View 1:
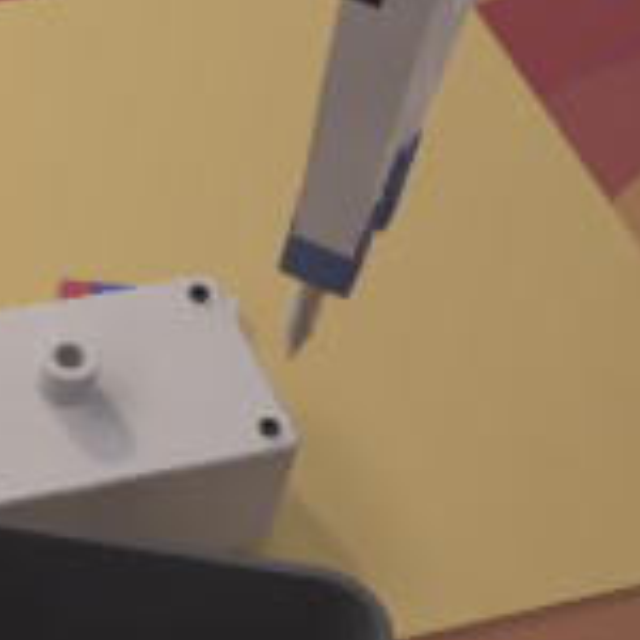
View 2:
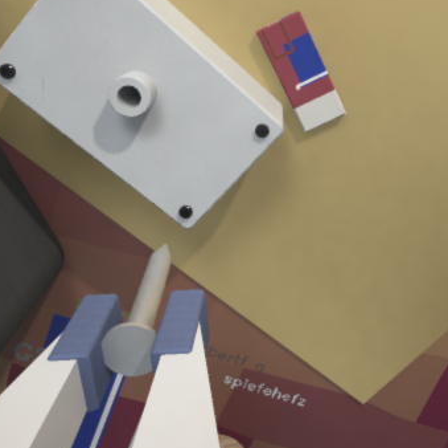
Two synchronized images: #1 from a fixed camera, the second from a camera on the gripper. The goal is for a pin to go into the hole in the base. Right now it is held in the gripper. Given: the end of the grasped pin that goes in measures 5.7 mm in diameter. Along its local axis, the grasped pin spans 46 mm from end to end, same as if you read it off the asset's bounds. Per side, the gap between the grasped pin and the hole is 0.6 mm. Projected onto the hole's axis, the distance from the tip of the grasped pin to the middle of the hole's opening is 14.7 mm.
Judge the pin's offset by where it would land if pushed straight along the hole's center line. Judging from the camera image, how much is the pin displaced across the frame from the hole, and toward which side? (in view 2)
9.9 mm toward the right
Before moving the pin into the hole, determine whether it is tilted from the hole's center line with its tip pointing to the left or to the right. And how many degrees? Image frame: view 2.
3° left
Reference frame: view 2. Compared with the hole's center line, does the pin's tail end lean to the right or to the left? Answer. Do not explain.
Right
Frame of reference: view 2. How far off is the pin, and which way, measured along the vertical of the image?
40.0 mm toward the bottom
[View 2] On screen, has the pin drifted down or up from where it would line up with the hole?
Down
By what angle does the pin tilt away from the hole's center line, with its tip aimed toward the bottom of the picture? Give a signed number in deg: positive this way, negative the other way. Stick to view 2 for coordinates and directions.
0
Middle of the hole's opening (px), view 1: [70, 356]
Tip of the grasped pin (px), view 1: [288, 360]
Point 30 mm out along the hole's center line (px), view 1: [92, 252]
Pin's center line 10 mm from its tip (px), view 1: [300, 324]
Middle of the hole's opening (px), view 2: [129, 97]
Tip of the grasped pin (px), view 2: [165, 245]
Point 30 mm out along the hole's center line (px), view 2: [95, 123]
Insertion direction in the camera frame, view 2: [-0.05, -0.32, 0.95]
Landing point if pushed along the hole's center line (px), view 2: [174, 222]
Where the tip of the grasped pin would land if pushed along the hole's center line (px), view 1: [273, 409]
